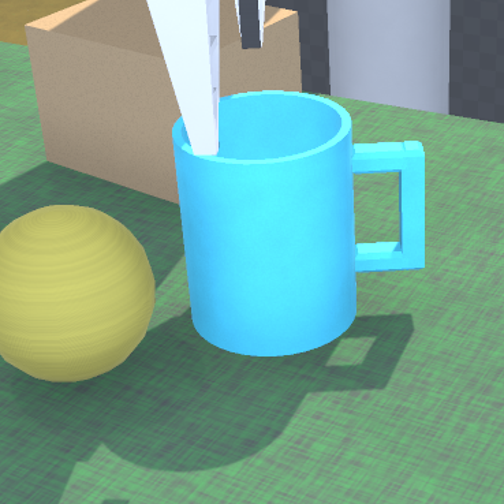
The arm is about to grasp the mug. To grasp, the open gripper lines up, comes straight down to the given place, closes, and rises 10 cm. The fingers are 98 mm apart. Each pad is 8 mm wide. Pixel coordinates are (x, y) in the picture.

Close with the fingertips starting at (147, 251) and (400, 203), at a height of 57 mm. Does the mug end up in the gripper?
No
